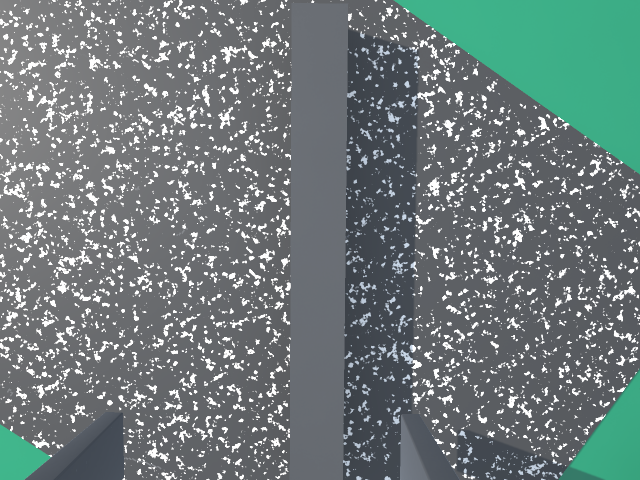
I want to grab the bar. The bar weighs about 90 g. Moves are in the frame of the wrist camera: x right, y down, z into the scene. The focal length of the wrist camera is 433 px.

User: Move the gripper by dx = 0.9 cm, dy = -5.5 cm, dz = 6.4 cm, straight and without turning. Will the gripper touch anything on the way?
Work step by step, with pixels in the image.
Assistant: Path of the gripper's tip: (262, 446) to (302, 243)
Height above the table: 8.2 cm to 1.5 cm
Nothing is in the way.
Answer: No.

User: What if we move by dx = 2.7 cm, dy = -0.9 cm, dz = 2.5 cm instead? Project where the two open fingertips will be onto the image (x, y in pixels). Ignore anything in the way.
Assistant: (238, 382) and (467, 383)

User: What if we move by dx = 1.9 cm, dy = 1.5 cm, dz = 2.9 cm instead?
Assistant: (217, 449) and (440, 450)

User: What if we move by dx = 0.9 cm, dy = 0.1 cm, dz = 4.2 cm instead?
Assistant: (198, 394) and (403, 395)
